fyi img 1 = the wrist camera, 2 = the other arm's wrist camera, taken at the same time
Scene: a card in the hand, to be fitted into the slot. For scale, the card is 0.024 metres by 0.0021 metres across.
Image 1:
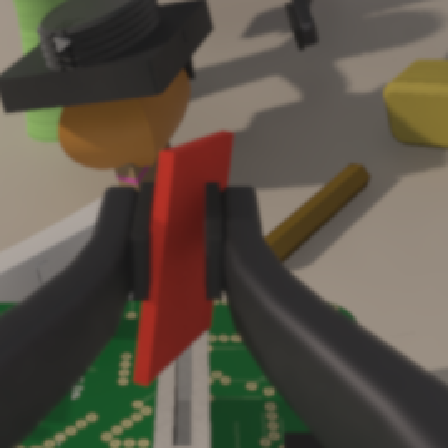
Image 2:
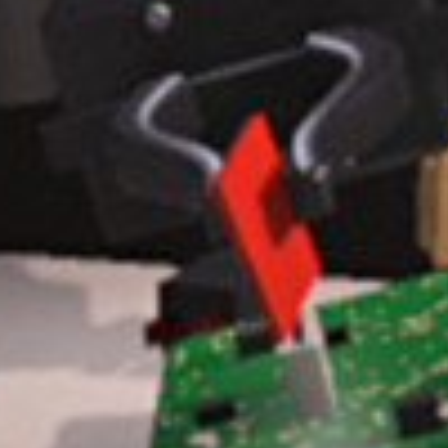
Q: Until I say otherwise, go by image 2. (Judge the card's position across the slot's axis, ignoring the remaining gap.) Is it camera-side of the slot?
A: Yes.

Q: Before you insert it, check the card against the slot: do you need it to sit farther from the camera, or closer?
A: Farther

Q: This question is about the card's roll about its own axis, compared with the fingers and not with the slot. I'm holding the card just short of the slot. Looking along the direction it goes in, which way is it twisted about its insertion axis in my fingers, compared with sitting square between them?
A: Clockwise

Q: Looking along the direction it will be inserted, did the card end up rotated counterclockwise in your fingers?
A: No

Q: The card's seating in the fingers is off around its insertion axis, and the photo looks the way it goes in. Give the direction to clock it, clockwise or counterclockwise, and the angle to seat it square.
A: counterclockwise, 22°

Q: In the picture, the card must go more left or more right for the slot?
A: More left

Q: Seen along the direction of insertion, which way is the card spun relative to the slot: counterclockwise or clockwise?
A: It's spun clockwise.

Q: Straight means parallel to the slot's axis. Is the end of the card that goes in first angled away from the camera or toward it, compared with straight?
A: away

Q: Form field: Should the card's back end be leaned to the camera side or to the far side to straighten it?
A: The back end should be leaned 13° to the far side.

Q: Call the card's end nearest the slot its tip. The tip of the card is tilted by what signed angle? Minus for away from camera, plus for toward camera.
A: -13°

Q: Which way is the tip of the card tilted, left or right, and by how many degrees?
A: Right, 7 degrees

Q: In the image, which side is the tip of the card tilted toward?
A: Right

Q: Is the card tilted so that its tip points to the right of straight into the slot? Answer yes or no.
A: yes
